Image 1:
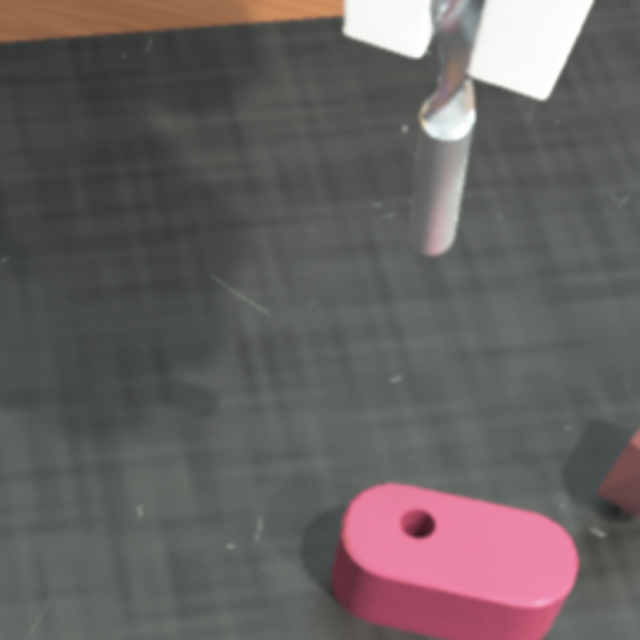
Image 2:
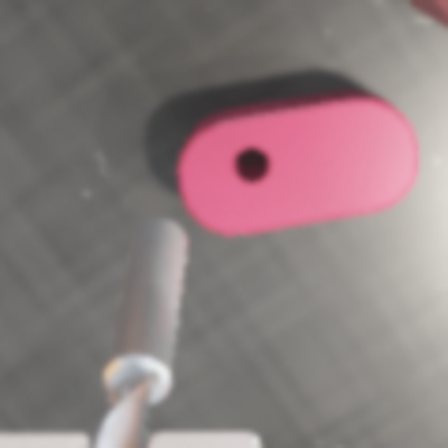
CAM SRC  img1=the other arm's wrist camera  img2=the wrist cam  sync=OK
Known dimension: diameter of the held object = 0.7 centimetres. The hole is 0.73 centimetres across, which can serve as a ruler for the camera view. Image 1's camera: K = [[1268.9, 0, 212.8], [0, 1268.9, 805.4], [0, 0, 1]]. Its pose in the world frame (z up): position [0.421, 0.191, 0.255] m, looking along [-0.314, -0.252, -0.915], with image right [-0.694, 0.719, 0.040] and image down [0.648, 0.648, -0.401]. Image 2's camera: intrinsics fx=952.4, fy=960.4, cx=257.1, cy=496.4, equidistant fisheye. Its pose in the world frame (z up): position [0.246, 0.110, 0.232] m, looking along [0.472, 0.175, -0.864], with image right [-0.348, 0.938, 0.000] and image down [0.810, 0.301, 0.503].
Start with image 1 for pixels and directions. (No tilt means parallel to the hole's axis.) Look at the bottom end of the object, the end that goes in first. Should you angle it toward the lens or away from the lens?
toward
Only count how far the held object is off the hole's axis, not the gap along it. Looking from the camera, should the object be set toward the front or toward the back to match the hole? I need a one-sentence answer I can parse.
It should be set toward the front.
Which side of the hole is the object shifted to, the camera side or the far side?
The far side, 3.8 mm.
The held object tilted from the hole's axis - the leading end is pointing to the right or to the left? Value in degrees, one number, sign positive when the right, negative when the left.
3
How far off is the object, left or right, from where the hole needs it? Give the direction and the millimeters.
11.1 mm left
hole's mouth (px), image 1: (418, 523)
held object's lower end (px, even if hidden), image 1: (430, 236)
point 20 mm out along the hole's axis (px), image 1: (438, 458)
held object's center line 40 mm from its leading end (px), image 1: (456, 49)
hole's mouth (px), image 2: (251, 165)
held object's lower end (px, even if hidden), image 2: (159, 238)
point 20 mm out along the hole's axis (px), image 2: (251, 186)
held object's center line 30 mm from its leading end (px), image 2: (134, 395)
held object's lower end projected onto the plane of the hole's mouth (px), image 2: (191, 154)
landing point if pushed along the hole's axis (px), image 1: (368, 495)
